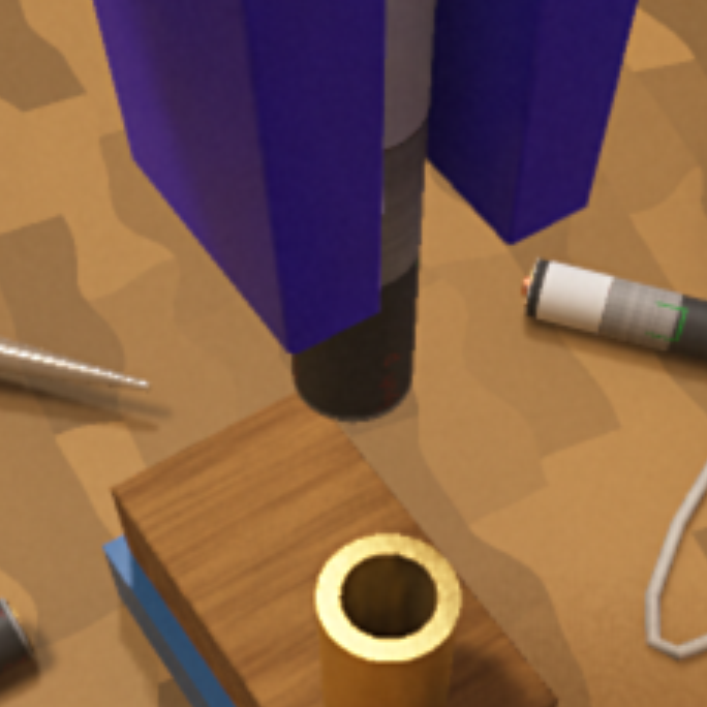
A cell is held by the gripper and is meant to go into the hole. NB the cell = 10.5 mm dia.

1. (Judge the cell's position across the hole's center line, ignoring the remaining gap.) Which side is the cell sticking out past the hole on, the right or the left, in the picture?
left
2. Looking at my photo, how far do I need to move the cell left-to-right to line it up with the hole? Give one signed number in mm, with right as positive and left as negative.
+3.9 mm
